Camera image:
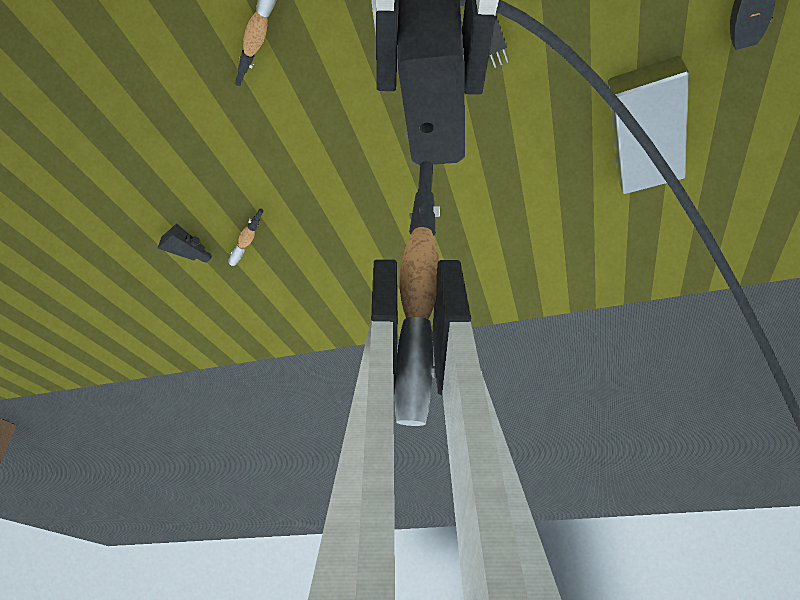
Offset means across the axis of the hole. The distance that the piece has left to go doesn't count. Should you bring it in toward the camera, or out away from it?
Out away from it
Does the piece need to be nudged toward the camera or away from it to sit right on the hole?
Away from it
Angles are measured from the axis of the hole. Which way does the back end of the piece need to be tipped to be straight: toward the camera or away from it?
The back end needs to be tipped toward the camera.
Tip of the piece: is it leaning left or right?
Right.
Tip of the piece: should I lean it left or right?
Left.
